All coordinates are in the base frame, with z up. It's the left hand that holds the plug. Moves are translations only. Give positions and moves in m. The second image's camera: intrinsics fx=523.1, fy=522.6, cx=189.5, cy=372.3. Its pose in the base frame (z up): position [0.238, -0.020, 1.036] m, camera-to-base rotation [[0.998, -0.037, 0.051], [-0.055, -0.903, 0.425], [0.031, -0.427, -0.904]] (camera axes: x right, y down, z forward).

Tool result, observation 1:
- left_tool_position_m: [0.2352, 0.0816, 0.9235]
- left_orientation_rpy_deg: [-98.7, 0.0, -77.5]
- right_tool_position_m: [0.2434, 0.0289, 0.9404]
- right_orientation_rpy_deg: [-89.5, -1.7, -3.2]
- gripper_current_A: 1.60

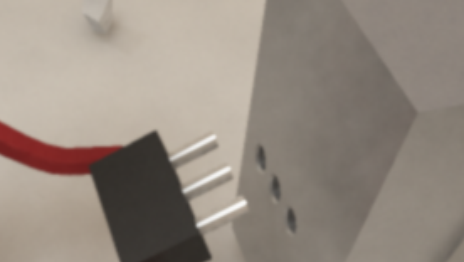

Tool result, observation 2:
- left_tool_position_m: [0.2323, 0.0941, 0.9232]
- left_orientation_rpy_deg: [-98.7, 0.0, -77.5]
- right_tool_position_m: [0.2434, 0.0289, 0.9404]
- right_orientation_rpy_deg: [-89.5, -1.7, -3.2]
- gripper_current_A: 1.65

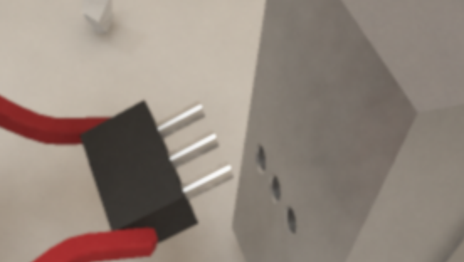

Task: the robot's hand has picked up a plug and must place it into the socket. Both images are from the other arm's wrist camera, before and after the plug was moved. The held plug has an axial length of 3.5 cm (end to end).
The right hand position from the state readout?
[0.2434, 0.0289, 0.9404]

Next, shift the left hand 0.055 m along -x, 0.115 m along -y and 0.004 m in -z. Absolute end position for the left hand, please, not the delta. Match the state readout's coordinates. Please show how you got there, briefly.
Now at [0.2323, 0.0941, 0.9232]
Move by [-0.0550, -0.1150, -0.0040]
x: 0.2323 - 0.0550 = 0.1773
y: 0.0941 - 0.1150 = -0.0209
z: 0.9232 - 0.0040 = 0.9192
So: [0.1773, -0.0209, 0.9192]

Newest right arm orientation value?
[-89.5, -1.7, -3.2]
